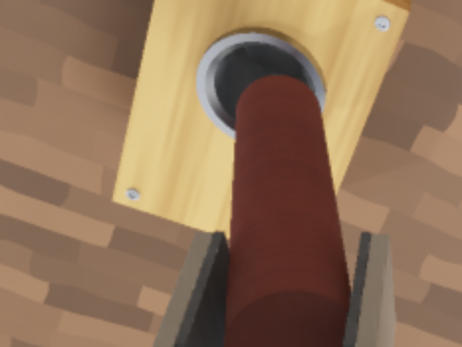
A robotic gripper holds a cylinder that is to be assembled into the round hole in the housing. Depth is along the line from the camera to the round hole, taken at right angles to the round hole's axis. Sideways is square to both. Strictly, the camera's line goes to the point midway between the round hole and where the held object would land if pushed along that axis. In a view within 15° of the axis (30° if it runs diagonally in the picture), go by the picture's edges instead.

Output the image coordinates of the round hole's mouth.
x=260, y=93
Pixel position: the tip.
x=279, y=115
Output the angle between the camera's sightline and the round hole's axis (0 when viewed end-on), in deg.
31 degrees
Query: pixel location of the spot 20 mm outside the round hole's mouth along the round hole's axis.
x=246, y=130
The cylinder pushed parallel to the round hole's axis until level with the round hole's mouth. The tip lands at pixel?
x=285, y=98
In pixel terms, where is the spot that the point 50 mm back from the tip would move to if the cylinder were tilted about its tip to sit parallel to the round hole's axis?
x=241, y=227
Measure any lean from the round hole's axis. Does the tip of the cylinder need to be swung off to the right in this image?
Yes.
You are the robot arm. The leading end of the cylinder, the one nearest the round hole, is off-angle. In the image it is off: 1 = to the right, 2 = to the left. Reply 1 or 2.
2
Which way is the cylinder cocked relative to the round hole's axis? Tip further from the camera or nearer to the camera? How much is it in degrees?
Further, 12 degrees
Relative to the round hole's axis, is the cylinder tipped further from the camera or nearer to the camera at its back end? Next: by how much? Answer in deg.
Nearer, 12 degrees
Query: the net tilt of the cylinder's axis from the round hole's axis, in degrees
14 degrees
